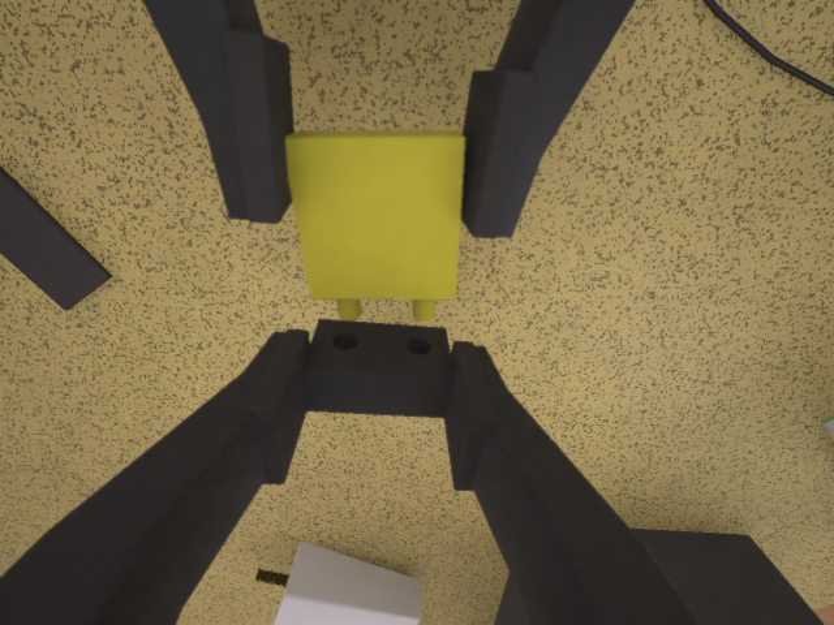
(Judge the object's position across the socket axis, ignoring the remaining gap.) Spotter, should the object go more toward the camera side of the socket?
Yes

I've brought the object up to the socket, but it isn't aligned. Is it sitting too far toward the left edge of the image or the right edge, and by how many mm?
The right edge, 0.6 mm

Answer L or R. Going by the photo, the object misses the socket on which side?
R

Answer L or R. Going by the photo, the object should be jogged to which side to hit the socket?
L

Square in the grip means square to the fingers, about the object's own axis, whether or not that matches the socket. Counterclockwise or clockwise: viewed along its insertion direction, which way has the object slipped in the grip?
It has slipped clockwise in the grip.

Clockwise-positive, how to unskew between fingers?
-8.1°

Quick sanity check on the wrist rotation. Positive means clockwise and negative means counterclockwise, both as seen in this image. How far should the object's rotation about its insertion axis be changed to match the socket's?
-3.2°

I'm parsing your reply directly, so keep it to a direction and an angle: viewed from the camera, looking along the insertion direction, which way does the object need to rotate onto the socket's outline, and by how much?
counterclockwise 3.2°

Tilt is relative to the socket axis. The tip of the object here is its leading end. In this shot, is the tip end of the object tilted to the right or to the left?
It's tilted to the right.

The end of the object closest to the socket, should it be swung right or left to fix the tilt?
It should be swung left.

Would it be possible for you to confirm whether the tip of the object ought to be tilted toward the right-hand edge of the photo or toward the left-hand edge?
It ought to be tilted toward the left-hand edge.
